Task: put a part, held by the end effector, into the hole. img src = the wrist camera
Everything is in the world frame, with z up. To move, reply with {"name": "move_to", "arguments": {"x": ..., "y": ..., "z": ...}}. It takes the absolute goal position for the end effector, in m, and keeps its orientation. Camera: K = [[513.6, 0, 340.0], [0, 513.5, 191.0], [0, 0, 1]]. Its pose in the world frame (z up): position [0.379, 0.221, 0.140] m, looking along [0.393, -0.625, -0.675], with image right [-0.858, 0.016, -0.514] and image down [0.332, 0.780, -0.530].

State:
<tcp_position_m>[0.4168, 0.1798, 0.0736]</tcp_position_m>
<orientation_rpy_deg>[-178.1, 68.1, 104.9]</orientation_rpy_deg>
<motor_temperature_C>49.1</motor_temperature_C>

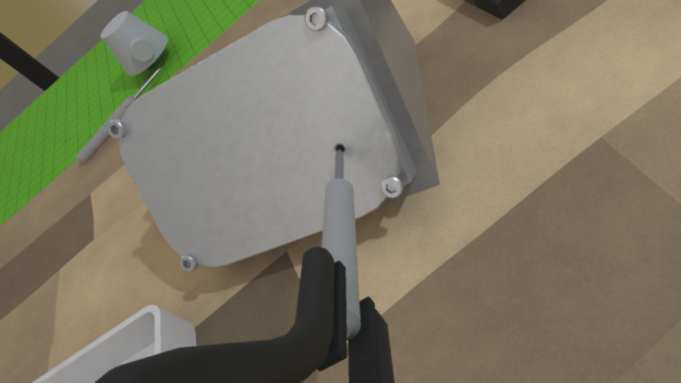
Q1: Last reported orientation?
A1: [-178.1, 68.1, 104.9]
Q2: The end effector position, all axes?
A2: [0.4168, 0.1798, 0.0736]
